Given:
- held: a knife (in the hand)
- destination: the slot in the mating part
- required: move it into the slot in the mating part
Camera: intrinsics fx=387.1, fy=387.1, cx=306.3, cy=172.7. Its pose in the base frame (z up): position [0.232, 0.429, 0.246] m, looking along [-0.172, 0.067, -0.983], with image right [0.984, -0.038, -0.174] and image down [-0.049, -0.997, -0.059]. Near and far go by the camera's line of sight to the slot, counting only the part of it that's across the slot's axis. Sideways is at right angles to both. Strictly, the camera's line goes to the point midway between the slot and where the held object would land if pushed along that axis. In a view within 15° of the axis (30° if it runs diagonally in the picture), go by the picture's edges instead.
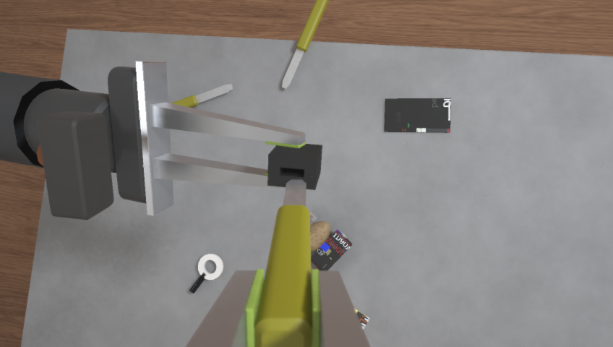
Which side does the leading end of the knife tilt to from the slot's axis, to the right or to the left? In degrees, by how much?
6 degrees left

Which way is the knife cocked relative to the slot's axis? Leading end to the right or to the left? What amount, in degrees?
6 degrees left

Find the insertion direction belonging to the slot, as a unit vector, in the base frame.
[-0.03, 0.35, -0.94]

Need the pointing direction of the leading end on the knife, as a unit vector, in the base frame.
[-0.15, 0.35, -0.93]

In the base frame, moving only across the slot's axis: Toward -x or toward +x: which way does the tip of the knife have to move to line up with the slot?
-x

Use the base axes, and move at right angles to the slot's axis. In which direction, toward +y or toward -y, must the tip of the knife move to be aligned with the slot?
+y

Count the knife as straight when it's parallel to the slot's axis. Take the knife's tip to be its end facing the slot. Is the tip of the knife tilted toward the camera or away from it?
away

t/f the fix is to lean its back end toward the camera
false

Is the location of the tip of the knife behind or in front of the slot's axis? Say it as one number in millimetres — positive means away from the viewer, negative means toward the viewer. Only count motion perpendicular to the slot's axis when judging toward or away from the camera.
+1

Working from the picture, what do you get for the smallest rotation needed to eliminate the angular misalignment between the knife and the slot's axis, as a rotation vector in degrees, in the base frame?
[0, -7, -2]

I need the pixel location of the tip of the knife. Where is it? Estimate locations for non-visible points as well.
(296,180)

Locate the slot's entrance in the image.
(291,172)

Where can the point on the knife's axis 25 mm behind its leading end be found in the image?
(295,195)

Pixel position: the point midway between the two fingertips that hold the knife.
(287,286)

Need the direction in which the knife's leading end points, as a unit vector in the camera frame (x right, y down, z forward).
[0.00, -0.28, 0.96]

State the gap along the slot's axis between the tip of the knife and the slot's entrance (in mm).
6

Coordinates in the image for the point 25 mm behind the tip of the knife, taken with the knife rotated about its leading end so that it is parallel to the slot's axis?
(289,195)

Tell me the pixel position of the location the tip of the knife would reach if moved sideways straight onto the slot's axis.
(290,175)

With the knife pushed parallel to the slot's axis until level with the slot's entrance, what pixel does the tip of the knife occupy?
(298,176)

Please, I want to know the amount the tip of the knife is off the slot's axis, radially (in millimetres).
4

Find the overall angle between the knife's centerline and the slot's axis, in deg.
7
